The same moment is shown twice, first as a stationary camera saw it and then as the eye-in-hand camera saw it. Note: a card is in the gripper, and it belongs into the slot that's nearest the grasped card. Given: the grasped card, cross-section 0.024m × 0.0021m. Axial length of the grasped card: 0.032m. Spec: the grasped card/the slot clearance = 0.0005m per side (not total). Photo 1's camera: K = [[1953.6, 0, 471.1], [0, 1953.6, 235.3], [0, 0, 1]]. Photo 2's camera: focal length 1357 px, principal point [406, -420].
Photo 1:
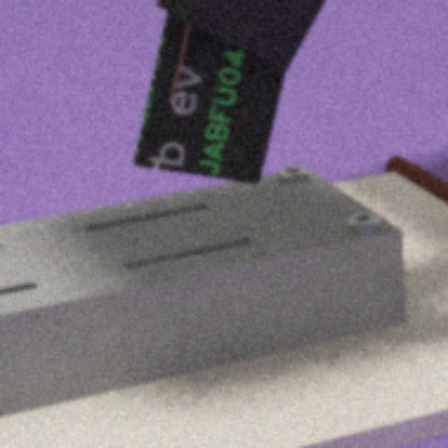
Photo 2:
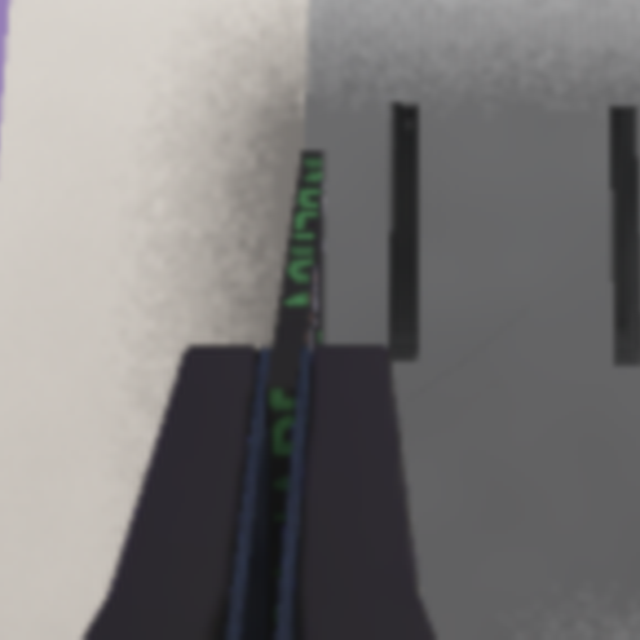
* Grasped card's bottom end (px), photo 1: [197, 174]
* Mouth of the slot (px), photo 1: [188, 253]
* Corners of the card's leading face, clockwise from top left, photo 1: [132, 163], [254, 182], [259, 185], [136, 166]
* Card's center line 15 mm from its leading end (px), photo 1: [215, 93]
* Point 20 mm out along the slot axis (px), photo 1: [179, 151]
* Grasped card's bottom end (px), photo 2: [313, 273]
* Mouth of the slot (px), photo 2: [404, 229]
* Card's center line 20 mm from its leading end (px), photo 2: [296, 428]
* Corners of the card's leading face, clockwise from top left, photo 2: [301, 148], [324, 148], [325, 396], [303, 396]
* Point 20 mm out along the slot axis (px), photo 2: [399, 280]
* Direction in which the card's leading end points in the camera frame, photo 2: [0.00, -0.09, 1.00]
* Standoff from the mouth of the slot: 17.7 mm
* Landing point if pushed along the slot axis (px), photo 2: [328, 229]
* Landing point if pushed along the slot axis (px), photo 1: [204, 266]
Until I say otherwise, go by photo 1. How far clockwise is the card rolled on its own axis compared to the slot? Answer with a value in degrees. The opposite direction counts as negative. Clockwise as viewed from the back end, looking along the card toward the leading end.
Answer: 0
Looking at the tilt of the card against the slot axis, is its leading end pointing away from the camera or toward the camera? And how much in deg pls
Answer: 8 degrees toward
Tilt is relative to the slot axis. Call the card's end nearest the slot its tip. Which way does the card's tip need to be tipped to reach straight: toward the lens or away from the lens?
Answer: Away from the lens, by 8°.
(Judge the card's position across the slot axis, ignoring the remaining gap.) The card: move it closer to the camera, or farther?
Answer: Farther
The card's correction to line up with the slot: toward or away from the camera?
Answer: Away
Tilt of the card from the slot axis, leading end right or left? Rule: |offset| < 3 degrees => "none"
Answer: Left
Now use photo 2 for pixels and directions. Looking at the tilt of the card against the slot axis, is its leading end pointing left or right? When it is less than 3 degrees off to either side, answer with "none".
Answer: none
